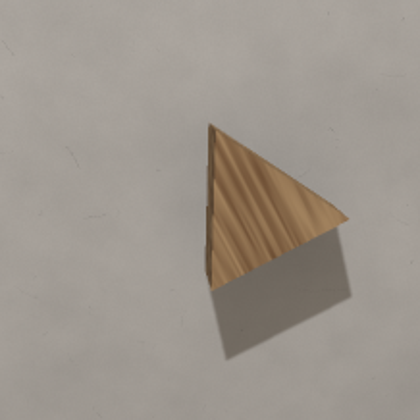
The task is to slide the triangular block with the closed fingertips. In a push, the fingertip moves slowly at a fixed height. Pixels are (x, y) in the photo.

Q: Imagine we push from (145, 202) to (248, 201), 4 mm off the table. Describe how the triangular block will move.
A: It slides along with almost no turn.
